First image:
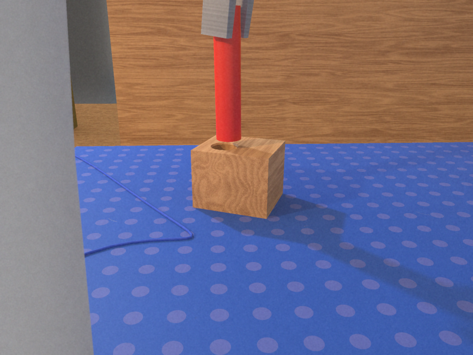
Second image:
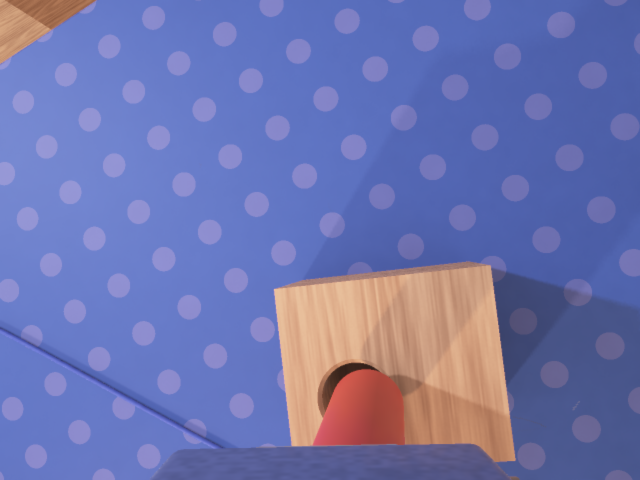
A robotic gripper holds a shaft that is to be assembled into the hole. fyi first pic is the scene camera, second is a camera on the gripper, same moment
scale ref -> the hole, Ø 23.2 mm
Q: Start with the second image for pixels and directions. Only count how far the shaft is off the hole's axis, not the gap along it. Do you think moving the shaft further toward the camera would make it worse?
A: Yes
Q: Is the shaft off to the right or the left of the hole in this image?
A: The right
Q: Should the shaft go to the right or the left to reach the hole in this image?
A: The left
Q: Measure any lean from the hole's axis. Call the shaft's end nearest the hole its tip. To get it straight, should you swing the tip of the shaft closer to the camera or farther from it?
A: farther
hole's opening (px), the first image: (224, 146)
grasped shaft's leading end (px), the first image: (228, 138)
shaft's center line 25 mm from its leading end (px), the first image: (228, 110)
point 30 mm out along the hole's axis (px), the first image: (224, 113)
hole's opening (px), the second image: (356, 398)
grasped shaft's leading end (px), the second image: (367, 405)
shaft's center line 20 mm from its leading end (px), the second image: (363, 427)
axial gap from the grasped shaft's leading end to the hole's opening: 7.6 mm
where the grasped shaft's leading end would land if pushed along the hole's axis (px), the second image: (368, 398)
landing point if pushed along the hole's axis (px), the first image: (228, 146)
